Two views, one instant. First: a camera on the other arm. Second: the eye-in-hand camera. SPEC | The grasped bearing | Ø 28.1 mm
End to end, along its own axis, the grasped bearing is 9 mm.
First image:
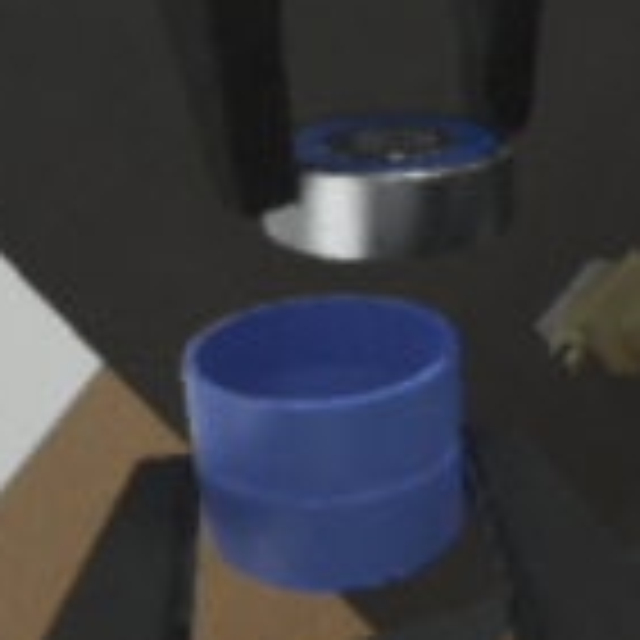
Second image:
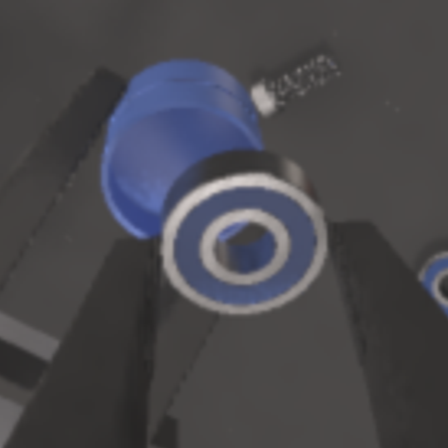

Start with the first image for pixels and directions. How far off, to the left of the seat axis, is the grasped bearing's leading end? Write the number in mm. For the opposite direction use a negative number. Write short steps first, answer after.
Leading end at (389, 216), seat at (319, 346)
Gap along the axis ≈ 13.3 mm
Pushed straight in, it lands at (396, 325)
Its miss has a component of 78.0 px to the right
Scale that way ≈ 8.75 px/mm
Offset = 78.0 / 8.75 = 8.9 mm
Answer: -8.9

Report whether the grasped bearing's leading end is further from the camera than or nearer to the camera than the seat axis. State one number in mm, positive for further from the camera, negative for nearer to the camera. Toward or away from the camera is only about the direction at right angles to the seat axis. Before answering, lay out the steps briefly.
The first image: leading end at (389, 216), seat at (319, 346)
The second image: leading end at (240, 220), seat at (184, 178)
Let g be the gap along the axis, d the offset away from the first image's camera, and s the offset to the right in the first image
s ≈ 8.9 mm
In the first image it looks 13.8 mm out along the axis: 0.92 g + 0.4 d - 0.01 s = 13.8
In the second image it looks 7.5 mm out along the axis: 0.46 g - 0.73 d + 0.51 s = 7.5
Solving: g = 13.2 mm, d = 4.3 mm
Answer: 4.3
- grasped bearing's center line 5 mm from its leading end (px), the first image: (388, 174)
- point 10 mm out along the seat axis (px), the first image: (312, 262)
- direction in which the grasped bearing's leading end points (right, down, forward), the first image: [0.06, 0.95, 0.30]
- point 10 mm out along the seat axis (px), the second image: (184, 204)
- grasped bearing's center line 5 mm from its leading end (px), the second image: (243, 235)
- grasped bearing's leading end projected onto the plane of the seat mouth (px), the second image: (236, 185)
